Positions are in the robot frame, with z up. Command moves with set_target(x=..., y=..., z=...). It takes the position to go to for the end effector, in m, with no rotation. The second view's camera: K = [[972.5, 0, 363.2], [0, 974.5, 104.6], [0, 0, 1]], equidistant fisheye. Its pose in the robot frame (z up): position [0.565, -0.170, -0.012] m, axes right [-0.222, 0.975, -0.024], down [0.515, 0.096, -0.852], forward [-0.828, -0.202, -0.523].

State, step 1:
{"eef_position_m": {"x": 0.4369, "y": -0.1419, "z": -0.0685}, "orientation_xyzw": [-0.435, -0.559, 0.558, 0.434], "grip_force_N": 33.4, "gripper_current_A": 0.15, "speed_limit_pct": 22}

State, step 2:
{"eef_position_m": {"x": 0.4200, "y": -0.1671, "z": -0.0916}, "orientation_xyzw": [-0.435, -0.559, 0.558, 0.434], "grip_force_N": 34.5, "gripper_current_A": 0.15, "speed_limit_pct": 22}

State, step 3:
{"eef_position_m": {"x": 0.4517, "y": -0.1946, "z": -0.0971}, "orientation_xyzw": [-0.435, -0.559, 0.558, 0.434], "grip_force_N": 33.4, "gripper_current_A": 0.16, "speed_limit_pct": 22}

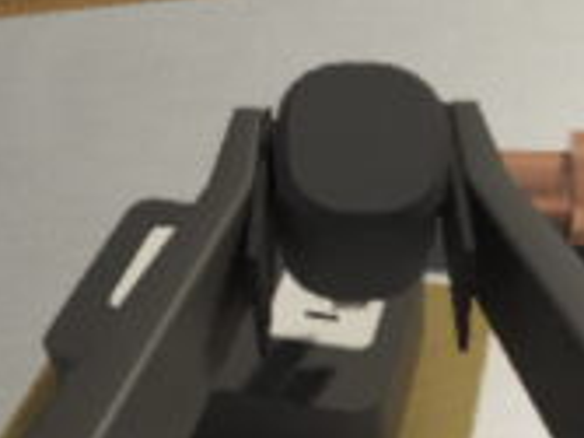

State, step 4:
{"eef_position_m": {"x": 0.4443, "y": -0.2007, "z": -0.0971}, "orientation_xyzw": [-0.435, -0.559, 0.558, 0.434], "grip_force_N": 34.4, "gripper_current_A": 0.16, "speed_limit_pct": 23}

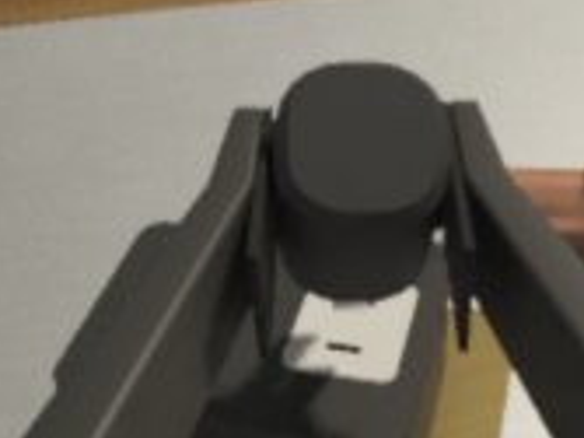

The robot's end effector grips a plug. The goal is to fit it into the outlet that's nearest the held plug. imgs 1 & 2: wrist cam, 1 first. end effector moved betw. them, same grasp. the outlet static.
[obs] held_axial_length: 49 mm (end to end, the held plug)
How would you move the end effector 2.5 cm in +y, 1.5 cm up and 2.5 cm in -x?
set_target(x=0.4193, y=-0.1757, z=-0.0821)
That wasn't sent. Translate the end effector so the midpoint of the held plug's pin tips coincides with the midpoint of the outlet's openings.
set_target(x=0.4443, y=-0.2007, z=-0.1100)
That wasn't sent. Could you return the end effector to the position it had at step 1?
set_target(x=0.4369, y=-0.1419, z=-0.0685)
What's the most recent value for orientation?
[-0.435, -0.559, 0.558, 0.434]
